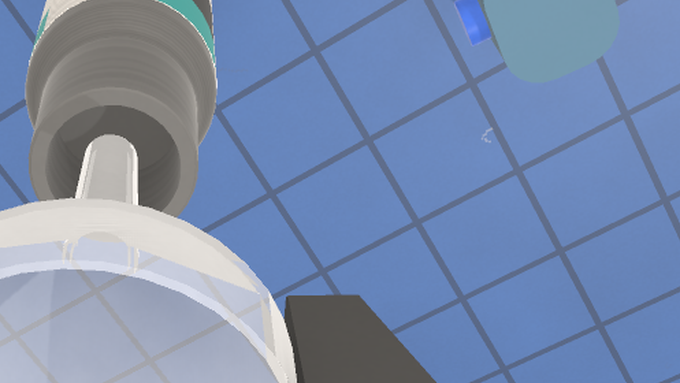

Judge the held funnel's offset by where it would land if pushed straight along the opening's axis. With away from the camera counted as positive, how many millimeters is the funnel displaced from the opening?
-4.7 mm
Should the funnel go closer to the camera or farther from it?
Farther
